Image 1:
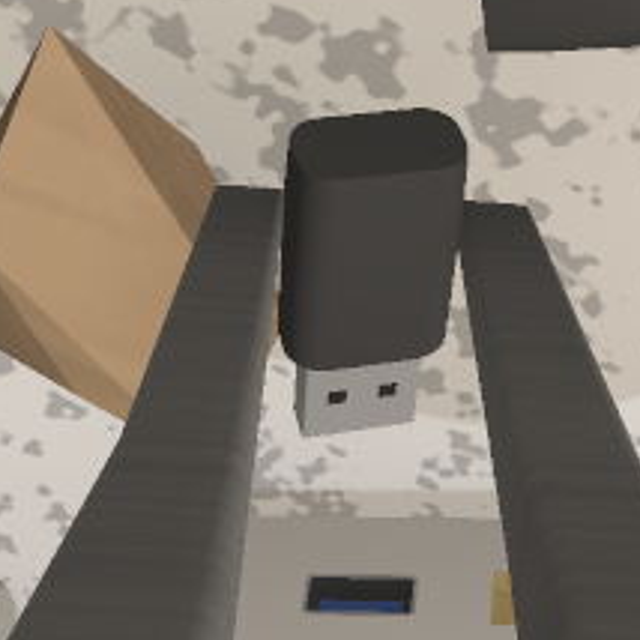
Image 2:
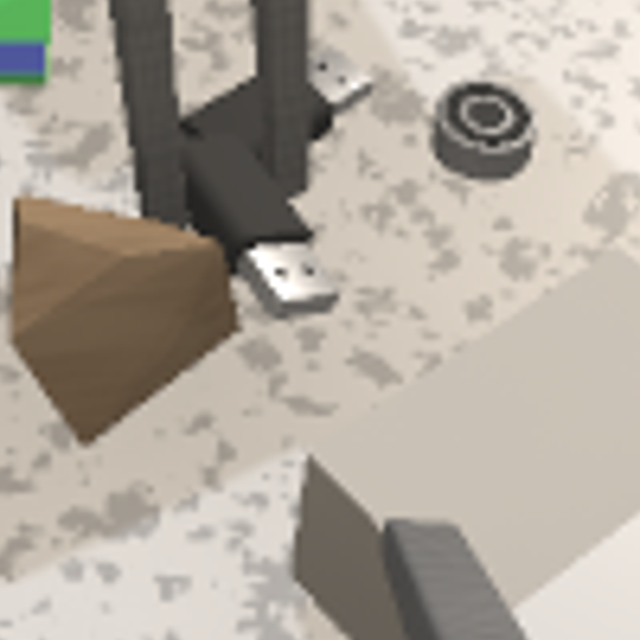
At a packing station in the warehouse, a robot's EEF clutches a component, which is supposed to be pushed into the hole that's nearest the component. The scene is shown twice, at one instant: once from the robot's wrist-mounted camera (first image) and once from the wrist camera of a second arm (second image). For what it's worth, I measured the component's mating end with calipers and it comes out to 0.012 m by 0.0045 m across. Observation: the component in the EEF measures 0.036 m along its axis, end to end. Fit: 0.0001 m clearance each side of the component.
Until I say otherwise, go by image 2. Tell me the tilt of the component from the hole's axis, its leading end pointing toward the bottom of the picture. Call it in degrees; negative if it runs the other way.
9
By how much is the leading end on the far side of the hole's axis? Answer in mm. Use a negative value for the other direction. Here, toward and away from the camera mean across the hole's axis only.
0.9
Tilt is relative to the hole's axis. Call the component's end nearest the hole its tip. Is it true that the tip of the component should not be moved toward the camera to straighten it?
Yes
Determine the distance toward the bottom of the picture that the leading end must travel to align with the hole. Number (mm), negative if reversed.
2.5
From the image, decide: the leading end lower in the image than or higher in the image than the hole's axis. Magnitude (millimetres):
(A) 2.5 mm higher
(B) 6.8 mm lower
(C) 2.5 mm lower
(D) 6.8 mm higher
A
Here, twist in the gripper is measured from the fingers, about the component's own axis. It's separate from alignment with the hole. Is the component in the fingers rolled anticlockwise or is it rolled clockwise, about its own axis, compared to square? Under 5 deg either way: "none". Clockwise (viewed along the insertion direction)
Anticlockwise
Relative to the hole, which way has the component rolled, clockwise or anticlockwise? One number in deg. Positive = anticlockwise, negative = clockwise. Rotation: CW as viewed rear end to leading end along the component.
20
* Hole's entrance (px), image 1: [360, 594]
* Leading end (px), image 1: [353, 415]
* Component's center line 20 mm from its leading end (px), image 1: [366, 274]
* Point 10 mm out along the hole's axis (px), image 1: [350, 539]
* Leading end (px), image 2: [307, 307]
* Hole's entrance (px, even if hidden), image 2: [425, 447]
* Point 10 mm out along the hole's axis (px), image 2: [381, 403]
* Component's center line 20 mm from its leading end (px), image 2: [245, 221]
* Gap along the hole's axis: 30.5 mm
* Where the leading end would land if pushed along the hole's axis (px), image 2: [438, 436]
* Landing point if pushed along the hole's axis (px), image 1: [382, 598]
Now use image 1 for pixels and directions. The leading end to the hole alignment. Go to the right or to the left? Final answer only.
Left
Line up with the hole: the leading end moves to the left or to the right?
Left
